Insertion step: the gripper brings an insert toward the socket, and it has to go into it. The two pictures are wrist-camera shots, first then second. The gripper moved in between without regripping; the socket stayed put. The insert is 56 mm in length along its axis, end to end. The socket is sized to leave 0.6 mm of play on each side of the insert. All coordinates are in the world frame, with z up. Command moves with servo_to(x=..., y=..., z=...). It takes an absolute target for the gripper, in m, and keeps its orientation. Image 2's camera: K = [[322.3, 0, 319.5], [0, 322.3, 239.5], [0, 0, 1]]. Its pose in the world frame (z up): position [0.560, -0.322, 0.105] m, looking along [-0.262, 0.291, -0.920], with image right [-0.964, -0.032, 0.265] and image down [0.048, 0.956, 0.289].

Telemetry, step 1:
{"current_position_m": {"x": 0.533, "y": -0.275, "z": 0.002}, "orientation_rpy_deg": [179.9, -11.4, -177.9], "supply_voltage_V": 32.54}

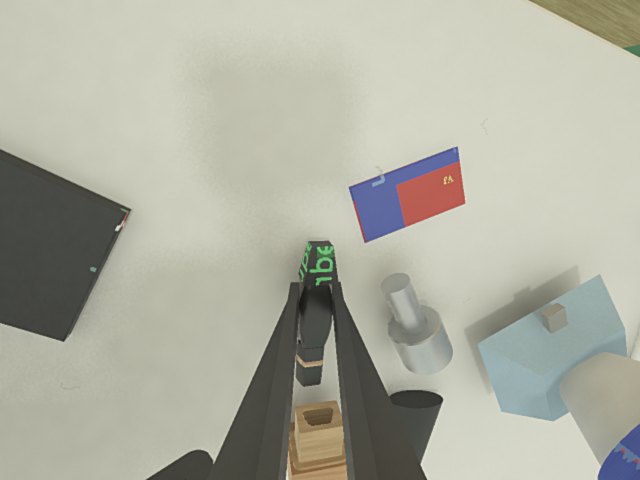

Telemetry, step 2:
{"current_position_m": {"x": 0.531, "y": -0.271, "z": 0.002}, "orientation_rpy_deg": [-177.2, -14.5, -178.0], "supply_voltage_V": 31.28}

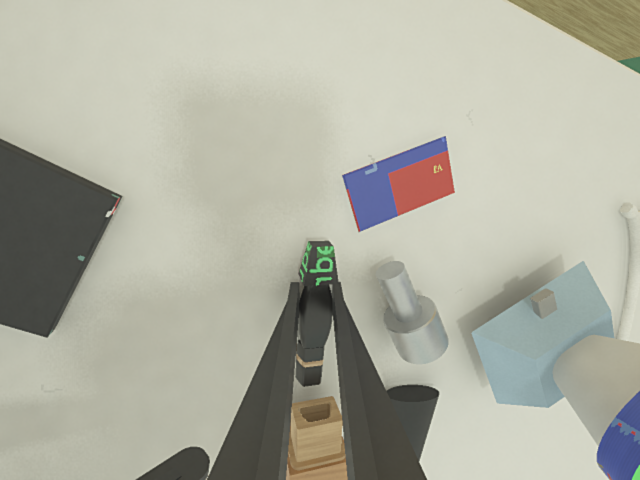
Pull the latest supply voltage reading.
31.28 V

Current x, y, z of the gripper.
{"x": 0.531, "y": -0.271, "z": 0.002}

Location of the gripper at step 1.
{"x": 0.533, "y": -0.275, "z": 0.002}
